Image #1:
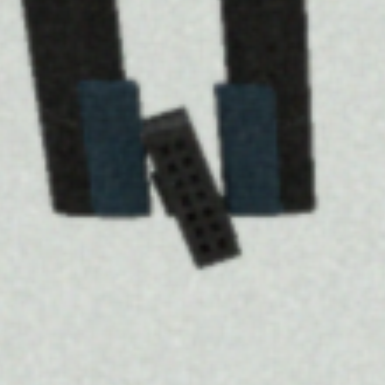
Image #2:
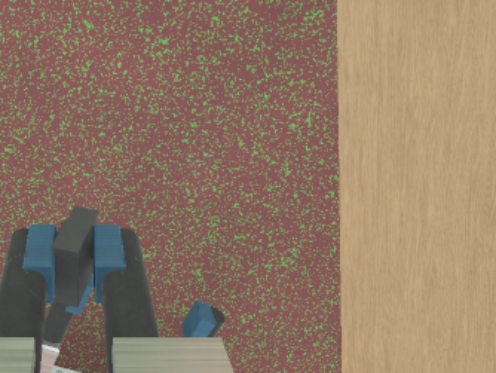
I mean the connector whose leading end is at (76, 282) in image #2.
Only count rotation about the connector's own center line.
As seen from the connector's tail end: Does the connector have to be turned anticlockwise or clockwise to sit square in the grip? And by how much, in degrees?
anticlockwise, 17.5°
